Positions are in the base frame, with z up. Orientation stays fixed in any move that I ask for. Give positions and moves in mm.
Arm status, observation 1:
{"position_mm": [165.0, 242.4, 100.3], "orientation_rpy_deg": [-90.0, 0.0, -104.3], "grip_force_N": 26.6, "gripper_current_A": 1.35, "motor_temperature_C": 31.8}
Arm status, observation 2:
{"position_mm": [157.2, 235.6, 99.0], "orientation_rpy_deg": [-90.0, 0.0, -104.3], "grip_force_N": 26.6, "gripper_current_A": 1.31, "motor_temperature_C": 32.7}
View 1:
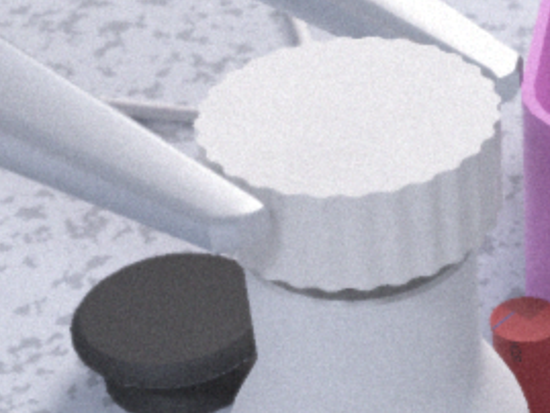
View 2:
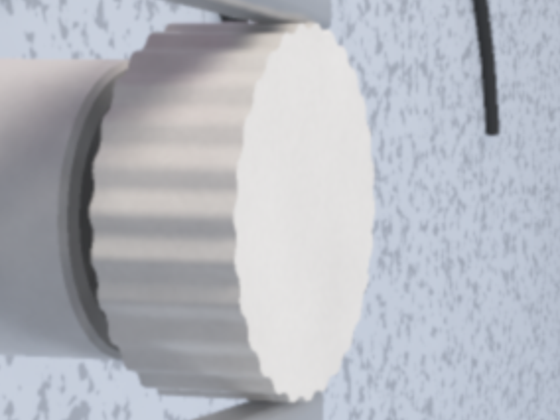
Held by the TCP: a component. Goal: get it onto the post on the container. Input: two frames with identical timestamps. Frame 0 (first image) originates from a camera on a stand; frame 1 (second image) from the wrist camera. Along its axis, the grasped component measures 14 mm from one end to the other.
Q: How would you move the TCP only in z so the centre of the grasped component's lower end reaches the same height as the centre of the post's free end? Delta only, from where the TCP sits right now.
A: [0.0, 0.0, -4.7]

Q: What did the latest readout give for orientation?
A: [-90.0, 0.0, -104.3]

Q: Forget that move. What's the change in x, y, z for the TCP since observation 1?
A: [-7.8, -6.8, -1.3]
